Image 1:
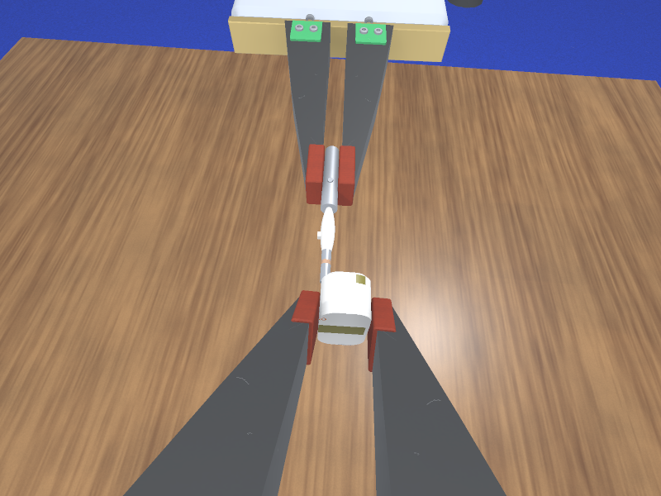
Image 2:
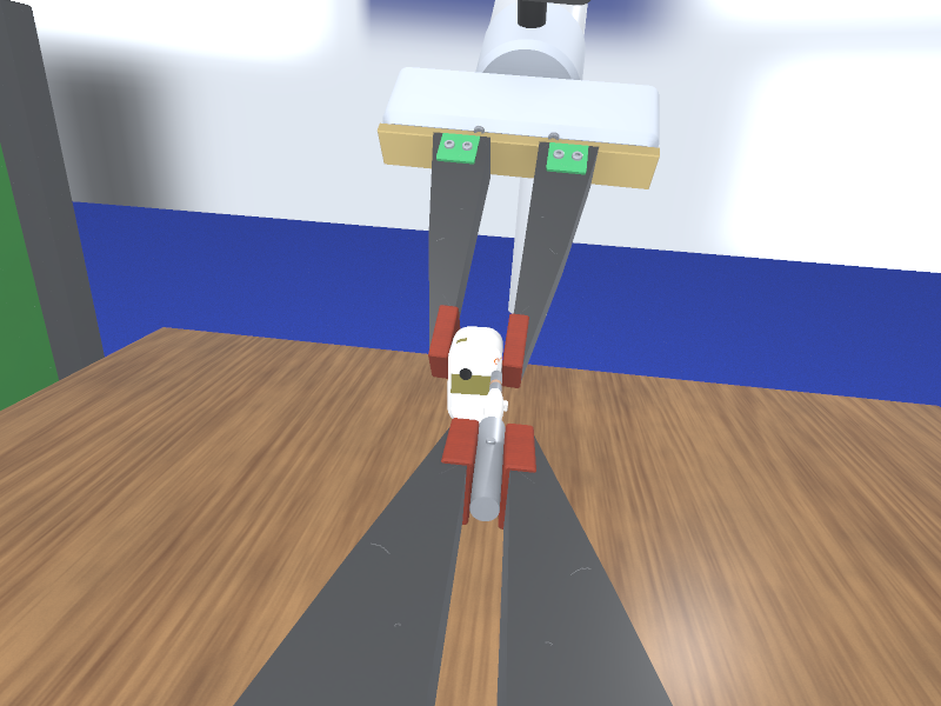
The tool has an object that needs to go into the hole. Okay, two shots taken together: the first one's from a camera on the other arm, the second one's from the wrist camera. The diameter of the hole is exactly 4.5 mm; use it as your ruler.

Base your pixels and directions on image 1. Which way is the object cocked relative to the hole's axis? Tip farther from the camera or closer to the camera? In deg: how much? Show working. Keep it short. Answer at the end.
Tip at (324,282)
50 mm back along its center line: (330,185)
If it were straight, that would be at (330,185)
The difference has a component of 0.0 px closer to the camera
At about 1.49 px/mm, that's 0.0 / 1.49 = 0.0 mm
Its rear end leans asin(0.0 / 50) = 0° that way
Answer: 0°
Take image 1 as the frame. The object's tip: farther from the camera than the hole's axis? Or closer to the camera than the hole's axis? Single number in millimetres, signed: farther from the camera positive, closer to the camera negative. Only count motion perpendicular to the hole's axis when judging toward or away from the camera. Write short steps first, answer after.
Image 1: tip at (324,282), hole at (352,285)
Image 2: tip at (496,375), hole at (465,374)
Let g be the gap along the axis, d the offset away from image 1's camera, and s the offset to the right in image 1
s ≈ -10.7 mm
In image 1 it looks 0.8 mm out along the axis: 0.89 g - 0.46 d - 0.02 s = 0.8
In image 2 it looks -1.9 mm out along the axis: 0.42 g + 0.9 d + 0.1 s = -1.9
Solving: g = 0.1 mm, d = -1.0 mm
Answer: -1.0
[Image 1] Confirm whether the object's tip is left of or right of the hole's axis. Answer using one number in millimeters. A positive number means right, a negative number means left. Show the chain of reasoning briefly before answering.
Tip at (324,282), hole at (352,285)
Gap along the axis ≈ 0.2 mm
Pushed straight in, it lands at (324,282)
Its miss has a component of 27.6 px left
Scale that way ≈ 2.59 px/mm
Offset = 27.6 / 2.59 = 10.7 mm
Answer: -10.7
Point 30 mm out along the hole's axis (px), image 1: (353,222)
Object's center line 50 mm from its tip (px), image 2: (489,454)
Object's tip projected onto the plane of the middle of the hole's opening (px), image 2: (496,375)
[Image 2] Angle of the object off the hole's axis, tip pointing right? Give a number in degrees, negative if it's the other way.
0
